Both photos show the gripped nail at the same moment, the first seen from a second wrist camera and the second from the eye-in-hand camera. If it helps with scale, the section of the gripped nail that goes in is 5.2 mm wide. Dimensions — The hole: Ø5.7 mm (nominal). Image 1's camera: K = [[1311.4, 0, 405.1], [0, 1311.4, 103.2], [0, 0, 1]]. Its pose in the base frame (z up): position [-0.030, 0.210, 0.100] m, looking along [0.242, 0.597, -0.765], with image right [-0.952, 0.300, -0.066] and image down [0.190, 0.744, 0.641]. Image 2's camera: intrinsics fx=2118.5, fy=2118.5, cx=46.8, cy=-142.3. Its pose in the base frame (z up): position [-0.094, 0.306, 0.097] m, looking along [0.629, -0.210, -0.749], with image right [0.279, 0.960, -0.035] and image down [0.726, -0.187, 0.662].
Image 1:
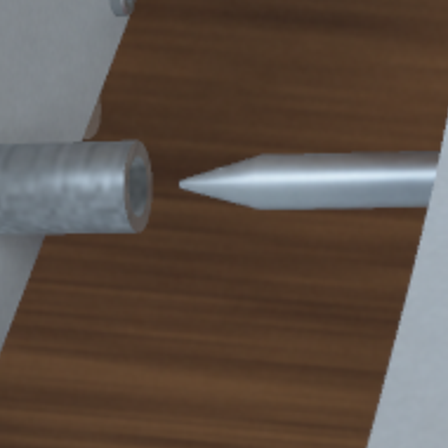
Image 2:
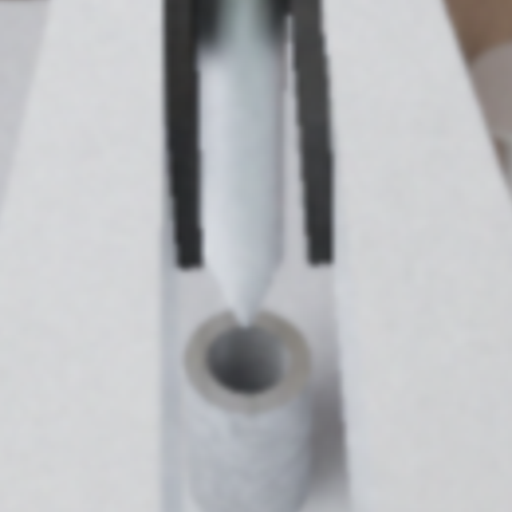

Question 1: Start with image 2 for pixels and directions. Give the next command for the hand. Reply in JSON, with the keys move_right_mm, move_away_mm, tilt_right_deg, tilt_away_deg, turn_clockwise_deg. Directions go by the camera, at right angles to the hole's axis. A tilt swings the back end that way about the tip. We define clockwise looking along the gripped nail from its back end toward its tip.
{"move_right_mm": 0.1, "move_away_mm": -0.1, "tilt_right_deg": 0, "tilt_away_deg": 0, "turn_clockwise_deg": 0}
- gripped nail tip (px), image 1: [180, 184]
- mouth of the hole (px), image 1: [138, 186]
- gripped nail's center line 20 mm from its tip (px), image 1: [389, 179]
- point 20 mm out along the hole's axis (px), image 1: [345, 182]
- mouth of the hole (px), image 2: [247, 359]
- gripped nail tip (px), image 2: [245, 322]
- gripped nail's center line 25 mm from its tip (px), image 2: [242, 67]
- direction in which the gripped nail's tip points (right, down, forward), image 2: [0.07, 0.75, 0.66]
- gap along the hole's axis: 4 mm
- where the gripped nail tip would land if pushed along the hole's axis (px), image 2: [246, 358]
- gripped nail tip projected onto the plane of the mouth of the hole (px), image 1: [138, 185]
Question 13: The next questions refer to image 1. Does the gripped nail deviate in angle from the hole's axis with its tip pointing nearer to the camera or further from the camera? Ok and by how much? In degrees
0°
